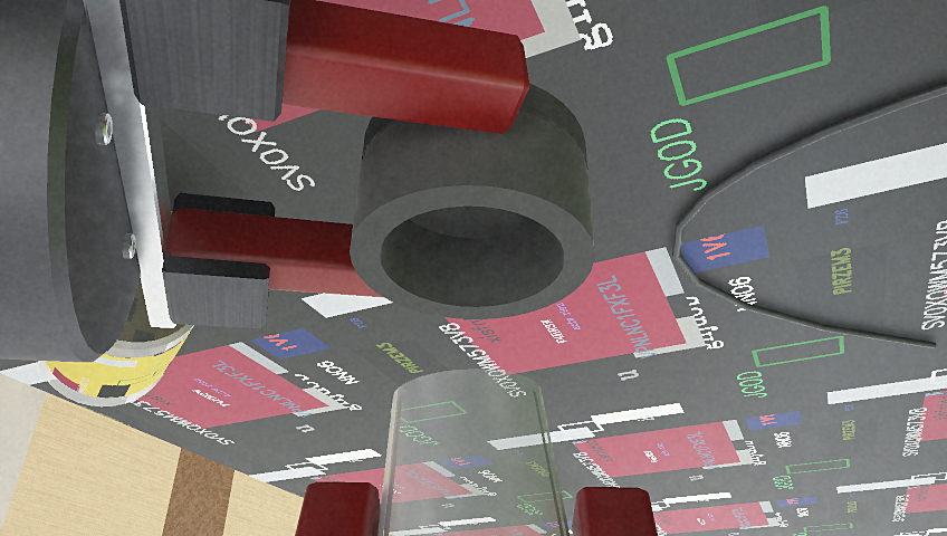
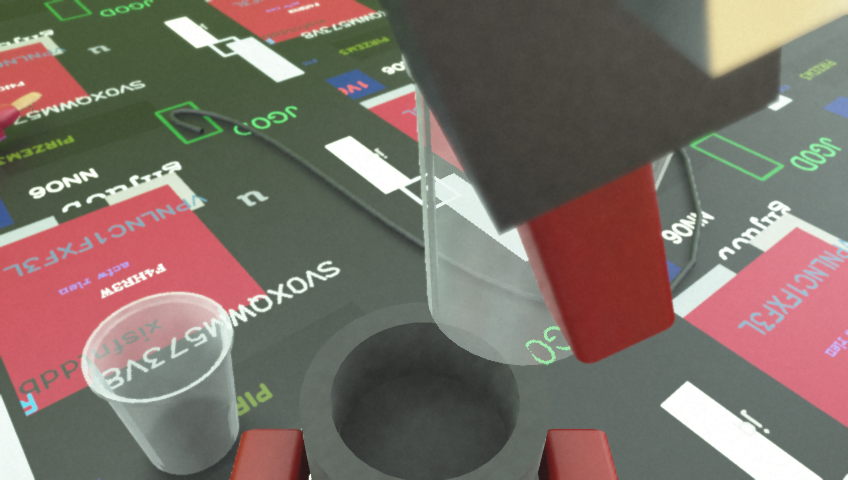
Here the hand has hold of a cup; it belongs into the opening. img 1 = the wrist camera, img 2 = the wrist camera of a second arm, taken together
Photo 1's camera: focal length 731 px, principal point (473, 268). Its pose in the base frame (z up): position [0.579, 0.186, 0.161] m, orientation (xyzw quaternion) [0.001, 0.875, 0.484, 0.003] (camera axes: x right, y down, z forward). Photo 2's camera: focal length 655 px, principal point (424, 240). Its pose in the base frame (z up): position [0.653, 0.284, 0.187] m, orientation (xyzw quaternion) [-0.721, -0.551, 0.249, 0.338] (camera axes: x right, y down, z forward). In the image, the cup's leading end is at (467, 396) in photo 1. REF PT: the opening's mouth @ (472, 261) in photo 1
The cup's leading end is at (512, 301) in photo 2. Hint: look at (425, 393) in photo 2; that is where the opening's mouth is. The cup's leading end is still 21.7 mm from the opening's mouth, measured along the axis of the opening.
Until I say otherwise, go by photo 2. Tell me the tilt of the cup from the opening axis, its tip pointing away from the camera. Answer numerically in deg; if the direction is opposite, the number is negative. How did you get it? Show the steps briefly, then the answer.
If it were straight, the cup would be seen about 44° from end-on
It's seen about 49° from end-on
Its rear end leans 49 - 44 = 5° further from the camera, so its tip points nearer to the camera
So: -5
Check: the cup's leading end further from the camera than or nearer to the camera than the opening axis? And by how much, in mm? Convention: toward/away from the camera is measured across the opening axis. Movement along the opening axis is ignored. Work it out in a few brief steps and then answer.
Photo 2: tip at (512, 301), opening at (425, 393)
Photo 1: tip at (467, 396), opening at (472, 261)
Let g be the gap along the axis, d the offset away from photo 2's camera, and s the offset to the right in photo 2
s ≈ 14.2 mm
In photo 2 it looks 15.7 mm out along the axis: 0.58 g + 0.81 d - 0.08 s = 15.7
In photo 1 it looks 26.5 mm out along the axis: 0.84 g + 0.2 d + 0.5 s = 26.5
Solving: g = 21.9 mm, d = 5.1 mm
So: further, 5.1 mm
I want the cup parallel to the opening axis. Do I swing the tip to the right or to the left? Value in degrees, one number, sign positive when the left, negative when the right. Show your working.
Tip at (512, 301)
10 mm back along its center line: (520, 256)
If it were straight, that would be at (518, 259)
The difference has a component of 1.6 px to the right
At about 6.19 px/mm, that's 1.6 / 6.19 = 0.3 mm
Its rear end leans asin(0.3 / 10) = 2° that way, so its tip points to the left
So: -2
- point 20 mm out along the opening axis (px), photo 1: (469, 355)
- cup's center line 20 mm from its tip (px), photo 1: (471, 500)
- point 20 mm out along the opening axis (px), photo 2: (426, 323)
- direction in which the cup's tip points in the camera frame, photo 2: [-0.05, 0.80, 0.60]
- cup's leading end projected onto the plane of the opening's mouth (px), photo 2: (500, 378)
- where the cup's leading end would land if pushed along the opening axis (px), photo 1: (469, 300)
